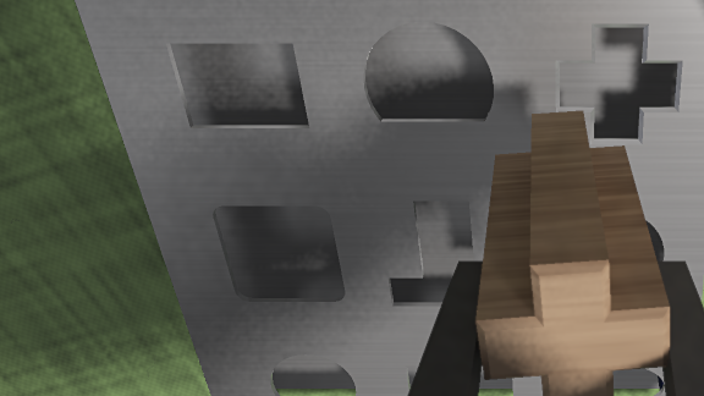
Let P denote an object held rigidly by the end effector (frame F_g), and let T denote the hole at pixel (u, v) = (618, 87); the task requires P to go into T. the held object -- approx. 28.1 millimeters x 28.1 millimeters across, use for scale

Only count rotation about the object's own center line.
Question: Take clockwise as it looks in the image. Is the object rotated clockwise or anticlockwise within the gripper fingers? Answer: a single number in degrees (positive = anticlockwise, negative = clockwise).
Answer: +3
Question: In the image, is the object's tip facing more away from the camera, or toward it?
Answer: away
